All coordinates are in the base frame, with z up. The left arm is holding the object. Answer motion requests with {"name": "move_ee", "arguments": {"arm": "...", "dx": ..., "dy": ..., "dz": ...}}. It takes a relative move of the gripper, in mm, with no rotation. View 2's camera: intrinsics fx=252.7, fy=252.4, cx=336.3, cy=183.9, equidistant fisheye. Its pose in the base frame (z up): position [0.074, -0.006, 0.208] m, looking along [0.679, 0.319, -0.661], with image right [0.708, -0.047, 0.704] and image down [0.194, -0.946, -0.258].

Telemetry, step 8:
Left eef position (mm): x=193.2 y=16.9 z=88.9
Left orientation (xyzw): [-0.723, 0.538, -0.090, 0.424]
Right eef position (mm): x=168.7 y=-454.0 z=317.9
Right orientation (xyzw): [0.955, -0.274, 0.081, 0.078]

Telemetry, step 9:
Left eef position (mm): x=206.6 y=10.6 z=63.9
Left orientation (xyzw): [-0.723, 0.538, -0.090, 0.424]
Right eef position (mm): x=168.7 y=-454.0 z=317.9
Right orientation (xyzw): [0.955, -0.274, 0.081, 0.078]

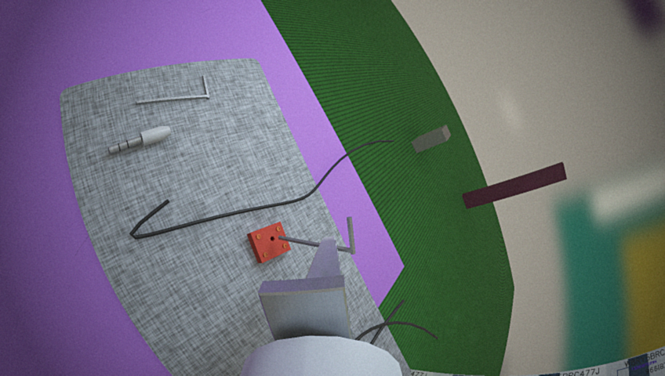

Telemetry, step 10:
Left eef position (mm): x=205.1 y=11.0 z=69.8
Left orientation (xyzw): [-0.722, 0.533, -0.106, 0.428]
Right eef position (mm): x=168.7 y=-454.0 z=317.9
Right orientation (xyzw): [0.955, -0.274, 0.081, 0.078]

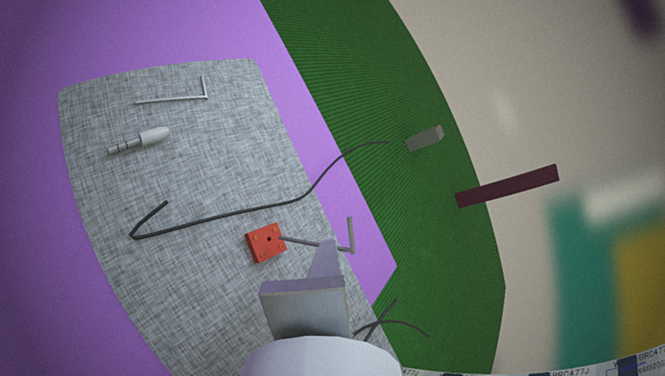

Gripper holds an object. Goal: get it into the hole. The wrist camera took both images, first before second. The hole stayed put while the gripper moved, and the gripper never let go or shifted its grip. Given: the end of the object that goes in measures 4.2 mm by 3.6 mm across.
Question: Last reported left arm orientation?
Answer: [-0.722, 0.533, -0.106, 0.428]
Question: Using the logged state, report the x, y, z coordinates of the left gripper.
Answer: x=205.1 y=11.0 z=69.8
